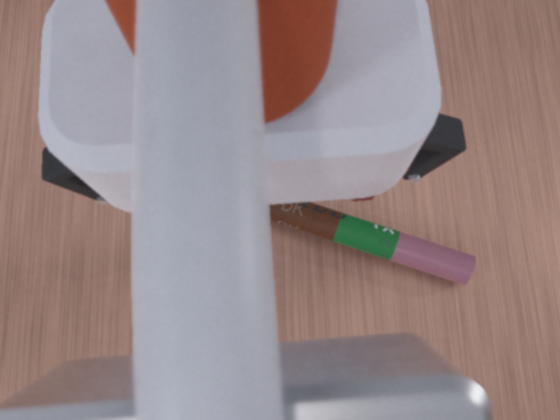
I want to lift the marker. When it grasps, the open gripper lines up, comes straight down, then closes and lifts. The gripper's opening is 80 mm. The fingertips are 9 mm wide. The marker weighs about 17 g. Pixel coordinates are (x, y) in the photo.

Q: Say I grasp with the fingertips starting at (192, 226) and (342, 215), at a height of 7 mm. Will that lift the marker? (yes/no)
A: no
